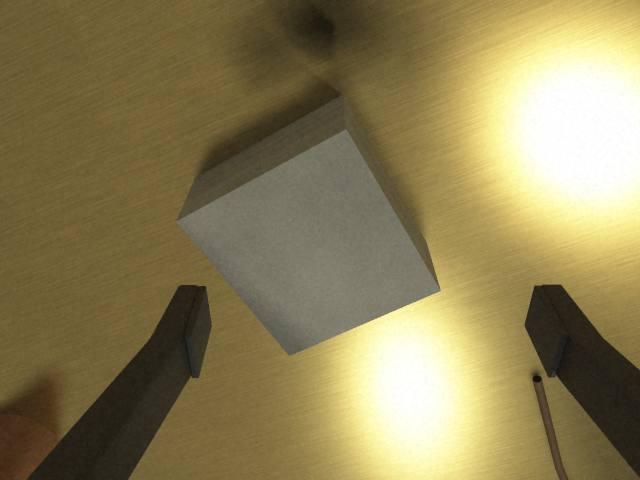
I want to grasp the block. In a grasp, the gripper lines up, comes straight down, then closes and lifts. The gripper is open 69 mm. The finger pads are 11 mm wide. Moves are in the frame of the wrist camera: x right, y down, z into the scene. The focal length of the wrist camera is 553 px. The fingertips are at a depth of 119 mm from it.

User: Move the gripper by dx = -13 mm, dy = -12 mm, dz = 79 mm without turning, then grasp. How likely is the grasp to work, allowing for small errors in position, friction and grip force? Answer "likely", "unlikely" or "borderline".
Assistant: unlikely
